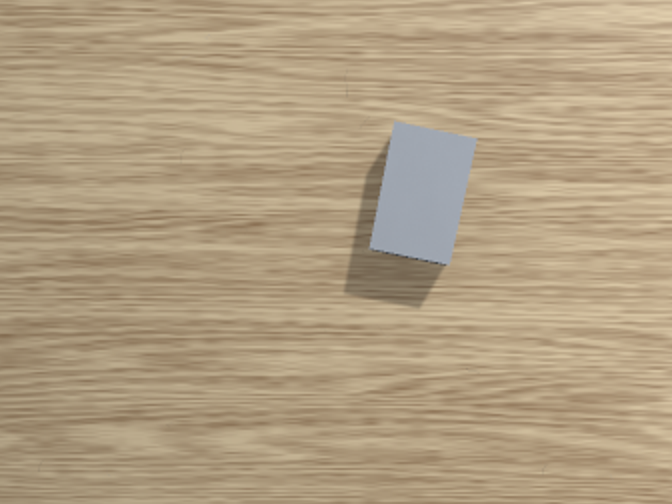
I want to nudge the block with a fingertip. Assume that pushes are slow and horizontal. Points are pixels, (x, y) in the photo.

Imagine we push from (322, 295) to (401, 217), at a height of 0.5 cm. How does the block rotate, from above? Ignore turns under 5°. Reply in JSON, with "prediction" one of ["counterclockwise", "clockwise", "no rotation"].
{"prediction": "no rotation"}
